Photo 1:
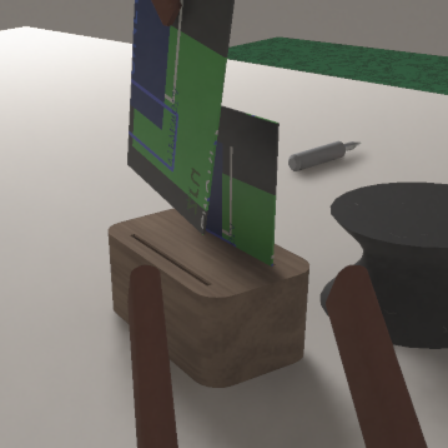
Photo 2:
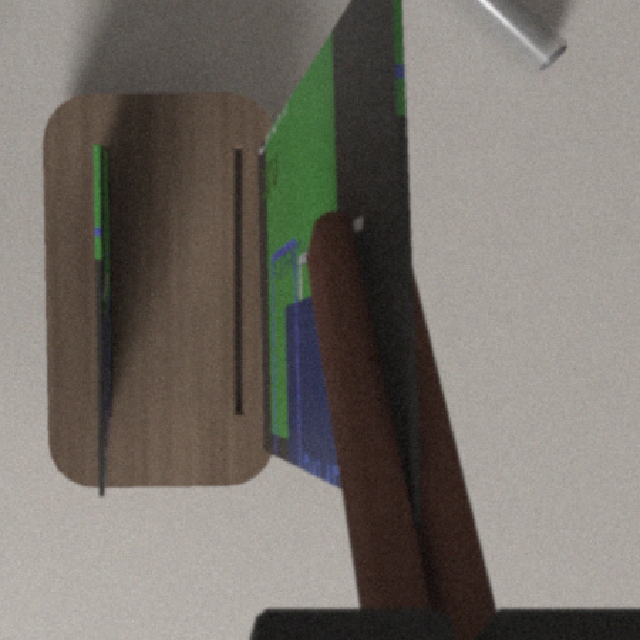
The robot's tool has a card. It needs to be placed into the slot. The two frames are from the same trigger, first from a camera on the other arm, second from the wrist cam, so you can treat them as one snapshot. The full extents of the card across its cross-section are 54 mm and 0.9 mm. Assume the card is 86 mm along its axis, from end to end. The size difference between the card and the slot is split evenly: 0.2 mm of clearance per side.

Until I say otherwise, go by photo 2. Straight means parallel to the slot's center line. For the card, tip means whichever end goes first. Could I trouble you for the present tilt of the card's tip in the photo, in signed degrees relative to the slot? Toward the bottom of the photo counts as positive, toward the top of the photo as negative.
+12°

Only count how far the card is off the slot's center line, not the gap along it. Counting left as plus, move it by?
1 mm

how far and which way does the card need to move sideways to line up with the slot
1 mm left
